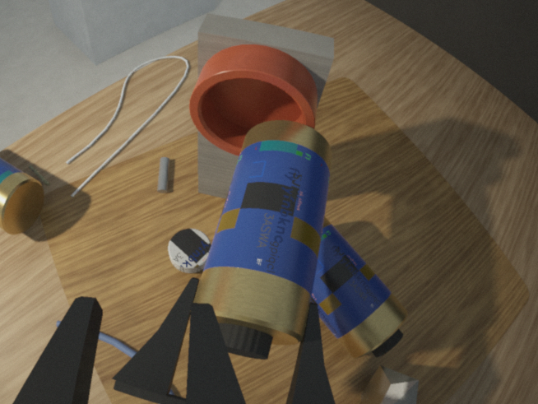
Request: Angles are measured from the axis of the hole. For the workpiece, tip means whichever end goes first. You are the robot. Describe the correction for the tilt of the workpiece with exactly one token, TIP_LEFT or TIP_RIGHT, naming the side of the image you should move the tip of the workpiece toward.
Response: TIP_LEFT

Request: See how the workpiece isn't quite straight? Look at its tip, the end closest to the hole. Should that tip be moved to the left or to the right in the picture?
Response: Left

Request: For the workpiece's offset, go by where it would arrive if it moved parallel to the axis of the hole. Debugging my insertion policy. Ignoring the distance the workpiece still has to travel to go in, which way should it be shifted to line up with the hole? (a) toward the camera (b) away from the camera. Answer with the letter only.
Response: a

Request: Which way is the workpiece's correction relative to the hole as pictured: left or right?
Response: Left

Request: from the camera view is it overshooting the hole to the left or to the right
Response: to the right

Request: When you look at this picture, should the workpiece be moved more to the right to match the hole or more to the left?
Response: left
